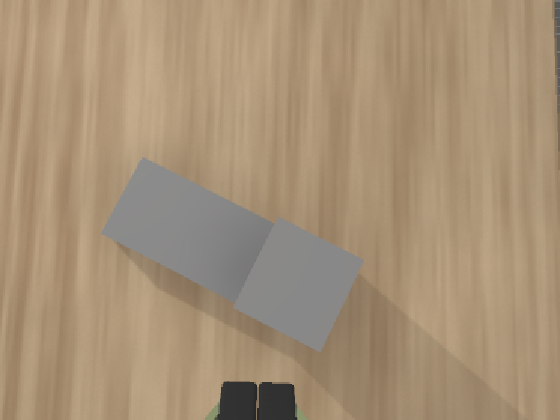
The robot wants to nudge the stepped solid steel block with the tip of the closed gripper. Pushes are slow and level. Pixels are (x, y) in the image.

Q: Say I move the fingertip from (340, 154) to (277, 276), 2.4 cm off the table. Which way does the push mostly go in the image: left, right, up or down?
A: down

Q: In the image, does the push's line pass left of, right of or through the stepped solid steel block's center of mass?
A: Right of it

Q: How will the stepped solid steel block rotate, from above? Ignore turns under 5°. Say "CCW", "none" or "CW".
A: CW
